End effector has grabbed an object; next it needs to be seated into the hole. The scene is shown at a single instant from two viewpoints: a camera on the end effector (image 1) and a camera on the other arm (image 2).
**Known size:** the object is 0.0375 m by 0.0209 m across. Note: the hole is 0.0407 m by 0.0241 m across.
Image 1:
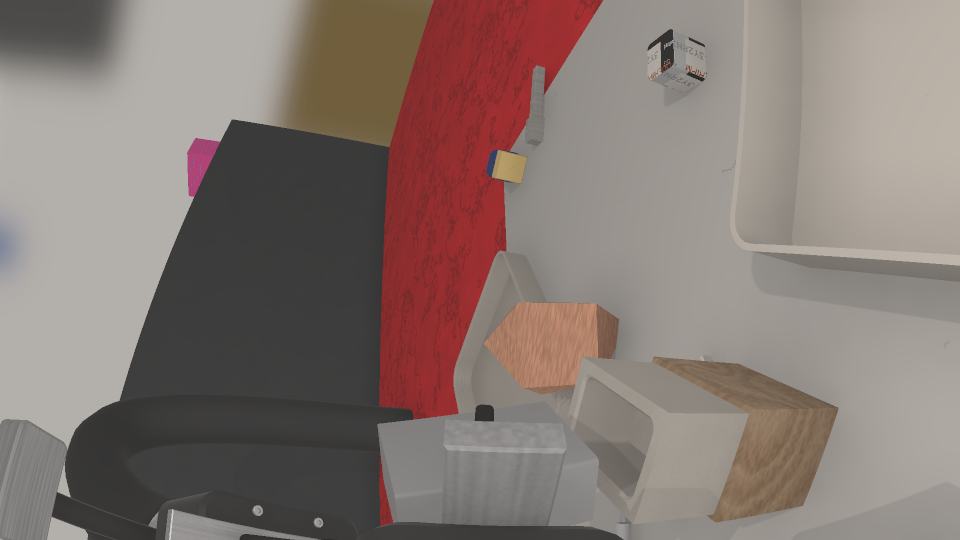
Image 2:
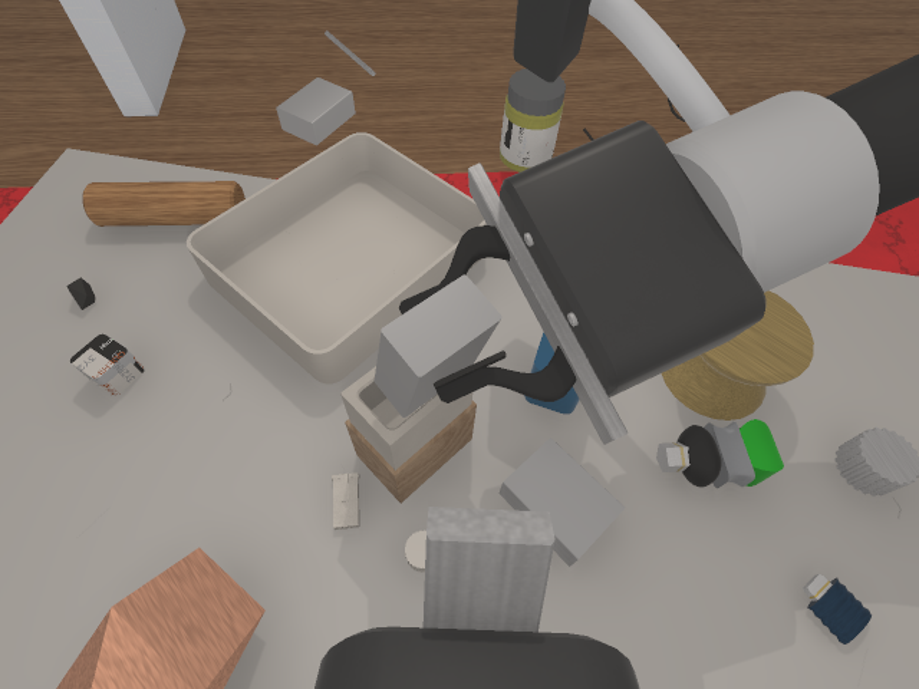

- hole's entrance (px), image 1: (606, 433)
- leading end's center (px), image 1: (566, 457)
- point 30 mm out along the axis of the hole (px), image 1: (515, 430)
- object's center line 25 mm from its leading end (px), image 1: (483, 473)
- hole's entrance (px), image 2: (408, 383)
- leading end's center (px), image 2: (423, 373)
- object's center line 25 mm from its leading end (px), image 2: (432, 352)
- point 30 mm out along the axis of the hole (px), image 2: (405, 348)
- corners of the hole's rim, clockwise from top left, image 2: (356, 393), (424, 341), (460, 373), (391, 430)
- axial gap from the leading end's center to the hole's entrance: 13.5 mm
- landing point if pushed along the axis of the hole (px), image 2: (424, 388)
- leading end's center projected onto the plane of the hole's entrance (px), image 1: (605, 457)
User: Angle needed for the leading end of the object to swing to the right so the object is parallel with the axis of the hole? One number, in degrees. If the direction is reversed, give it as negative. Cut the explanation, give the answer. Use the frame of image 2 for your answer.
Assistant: +8
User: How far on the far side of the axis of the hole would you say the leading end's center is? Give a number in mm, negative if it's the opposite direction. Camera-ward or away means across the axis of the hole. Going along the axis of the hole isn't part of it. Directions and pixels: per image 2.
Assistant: -3.2
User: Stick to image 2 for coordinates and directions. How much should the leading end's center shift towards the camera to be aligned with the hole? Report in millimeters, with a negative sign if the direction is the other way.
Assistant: -3.2
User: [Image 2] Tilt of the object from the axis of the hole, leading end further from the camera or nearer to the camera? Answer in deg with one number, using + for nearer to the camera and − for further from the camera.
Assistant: -11
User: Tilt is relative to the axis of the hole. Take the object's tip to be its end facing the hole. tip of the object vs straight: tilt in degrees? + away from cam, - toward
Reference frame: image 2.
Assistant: +11°
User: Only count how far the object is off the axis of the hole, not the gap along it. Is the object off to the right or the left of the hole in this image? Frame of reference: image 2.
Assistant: The right
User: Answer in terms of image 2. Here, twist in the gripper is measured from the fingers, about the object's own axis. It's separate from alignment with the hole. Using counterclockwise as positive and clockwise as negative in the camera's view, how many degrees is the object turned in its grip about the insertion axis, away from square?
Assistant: +15°
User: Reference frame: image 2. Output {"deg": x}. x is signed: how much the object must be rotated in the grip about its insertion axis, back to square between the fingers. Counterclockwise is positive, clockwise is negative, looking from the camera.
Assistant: {"deg": -15}
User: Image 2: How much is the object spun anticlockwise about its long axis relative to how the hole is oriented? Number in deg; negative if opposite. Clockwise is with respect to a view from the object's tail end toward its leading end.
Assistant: -3
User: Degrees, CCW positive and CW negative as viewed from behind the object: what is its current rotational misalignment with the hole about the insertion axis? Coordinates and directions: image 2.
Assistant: -3°
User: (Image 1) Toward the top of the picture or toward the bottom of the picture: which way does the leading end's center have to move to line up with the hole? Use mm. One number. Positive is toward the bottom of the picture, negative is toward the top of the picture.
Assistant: -7.4
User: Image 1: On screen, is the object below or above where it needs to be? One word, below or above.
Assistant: below
